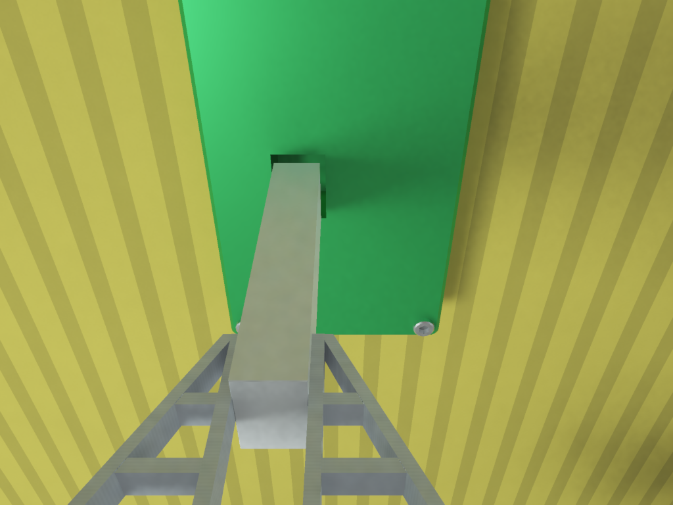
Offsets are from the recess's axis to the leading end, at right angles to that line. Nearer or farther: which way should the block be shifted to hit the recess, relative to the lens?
Farther
